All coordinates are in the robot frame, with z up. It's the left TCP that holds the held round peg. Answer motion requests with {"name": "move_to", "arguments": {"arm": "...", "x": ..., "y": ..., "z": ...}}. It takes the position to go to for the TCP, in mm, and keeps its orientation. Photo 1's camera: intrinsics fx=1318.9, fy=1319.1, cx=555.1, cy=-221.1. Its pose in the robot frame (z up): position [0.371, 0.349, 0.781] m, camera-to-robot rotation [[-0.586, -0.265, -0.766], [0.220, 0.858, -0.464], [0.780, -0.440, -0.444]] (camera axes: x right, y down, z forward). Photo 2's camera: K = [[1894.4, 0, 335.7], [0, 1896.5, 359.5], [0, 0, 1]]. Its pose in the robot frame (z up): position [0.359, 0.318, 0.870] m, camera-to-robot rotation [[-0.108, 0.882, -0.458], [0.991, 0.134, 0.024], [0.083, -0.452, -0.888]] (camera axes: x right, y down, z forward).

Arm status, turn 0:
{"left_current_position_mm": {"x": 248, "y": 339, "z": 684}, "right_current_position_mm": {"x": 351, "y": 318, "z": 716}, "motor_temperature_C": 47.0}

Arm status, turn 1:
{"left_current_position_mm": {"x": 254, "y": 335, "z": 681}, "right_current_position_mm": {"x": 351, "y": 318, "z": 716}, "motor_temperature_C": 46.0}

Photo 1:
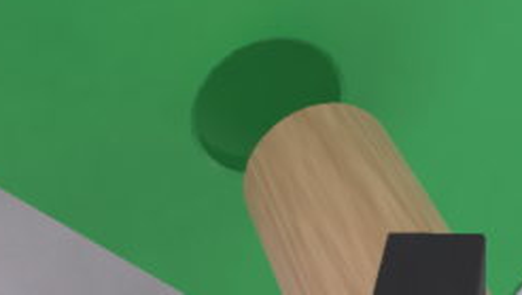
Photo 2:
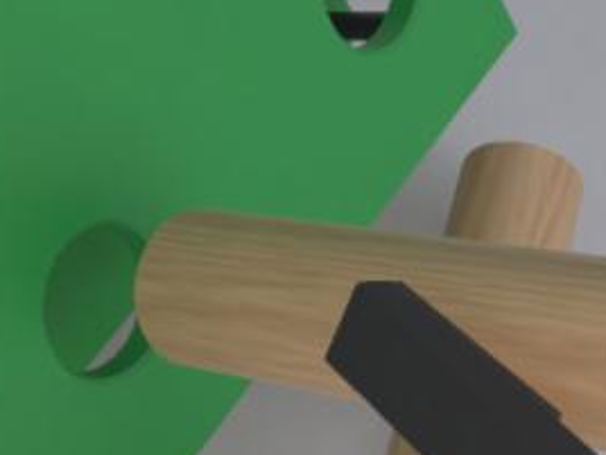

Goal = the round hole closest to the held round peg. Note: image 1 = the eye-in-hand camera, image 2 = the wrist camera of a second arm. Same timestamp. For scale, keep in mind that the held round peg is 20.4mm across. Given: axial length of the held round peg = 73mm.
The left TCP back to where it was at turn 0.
{"name": "move_to", "arguments": {"arm": "left", "x": 248, "y": 339, "z": 684}}
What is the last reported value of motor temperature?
46.0 C
